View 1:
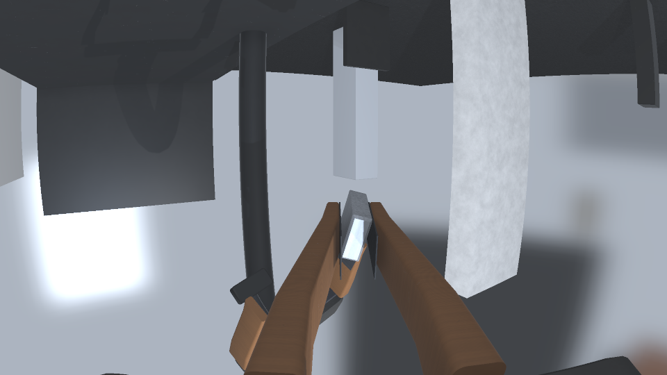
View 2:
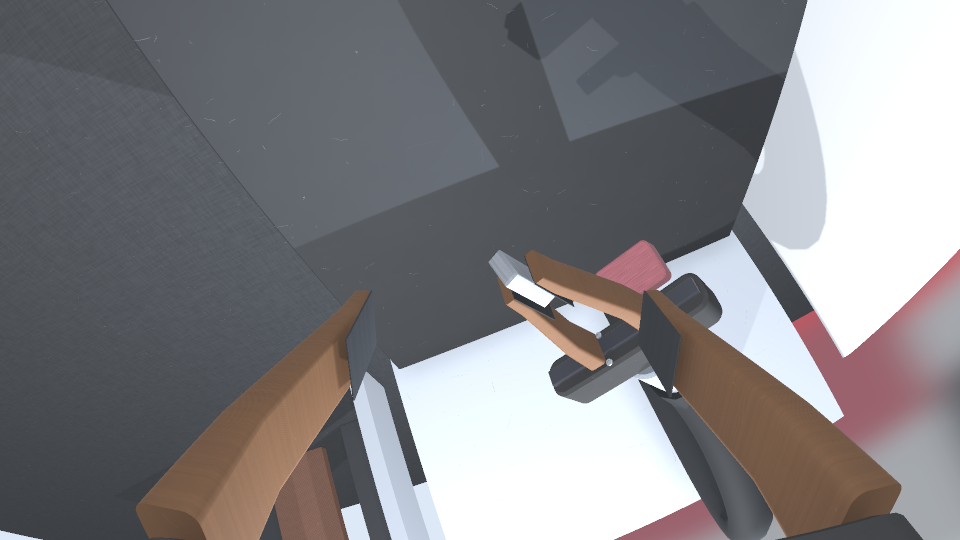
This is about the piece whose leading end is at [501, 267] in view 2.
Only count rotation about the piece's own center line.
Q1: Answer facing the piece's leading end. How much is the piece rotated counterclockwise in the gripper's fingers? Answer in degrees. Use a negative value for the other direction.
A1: 15
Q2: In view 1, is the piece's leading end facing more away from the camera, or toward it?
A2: Away
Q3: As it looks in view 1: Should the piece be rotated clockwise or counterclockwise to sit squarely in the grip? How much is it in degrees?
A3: 15° counterclockwise
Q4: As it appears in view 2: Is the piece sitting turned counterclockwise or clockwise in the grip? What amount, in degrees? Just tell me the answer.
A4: 15° counterclockwise
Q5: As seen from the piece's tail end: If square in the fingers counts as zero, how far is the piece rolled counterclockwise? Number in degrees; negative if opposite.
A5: -15
